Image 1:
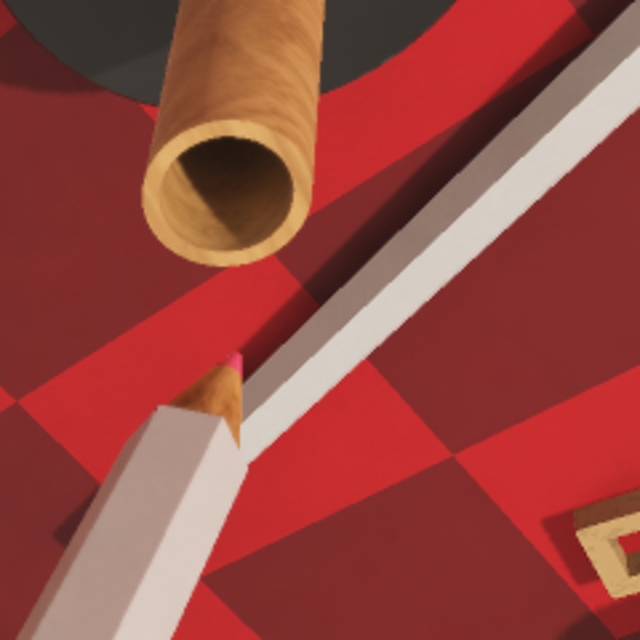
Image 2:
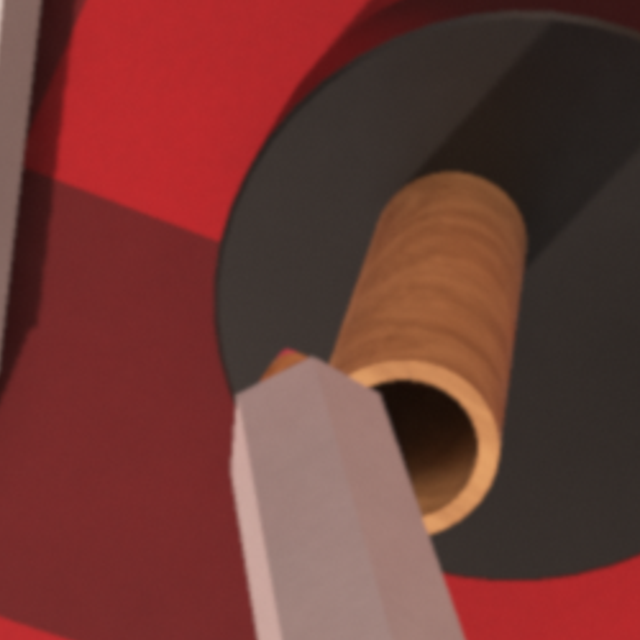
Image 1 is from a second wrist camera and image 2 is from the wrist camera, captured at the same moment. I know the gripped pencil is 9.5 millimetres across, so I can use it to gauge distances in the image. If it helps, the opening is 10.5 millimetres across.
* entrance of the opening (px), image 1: [225, 195]
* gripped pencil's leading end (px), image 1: [235, 357]
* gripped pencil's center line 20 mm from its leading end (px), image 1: [165, 495]
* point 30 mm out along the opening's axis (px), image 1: [194, 428]
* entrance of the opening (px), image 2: [402, 450]
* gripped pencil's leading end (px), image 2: [287, 356]
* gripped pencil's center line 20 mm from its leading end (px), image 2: [313, 463]
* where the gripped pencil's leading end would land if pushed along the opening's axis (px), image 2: [299, 325]
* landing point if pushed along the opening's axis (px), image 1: [240, 314]

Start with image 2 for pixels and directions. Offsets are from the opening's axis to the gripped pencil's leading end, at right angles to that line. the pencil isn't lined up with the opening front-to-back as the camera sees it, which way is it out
forward, toward the camera

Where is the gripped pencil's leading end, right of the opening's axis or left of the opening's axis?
left

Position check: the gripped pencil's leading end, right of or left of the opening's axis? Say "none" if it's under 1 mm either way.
left

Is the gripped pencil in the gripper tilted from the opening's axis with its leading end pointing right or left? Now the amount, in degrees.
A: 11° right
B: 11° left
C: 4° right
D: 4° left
B

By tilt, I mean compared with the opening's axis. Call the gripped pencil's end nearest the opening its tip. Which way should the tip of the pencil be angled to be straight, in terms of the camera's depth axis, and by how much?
Toward the camera, 5°

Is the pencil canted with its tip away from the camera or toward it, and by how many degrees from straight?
Tip away from the camera, 5°

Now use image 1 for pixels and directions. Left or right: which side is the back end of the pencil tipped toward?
Left
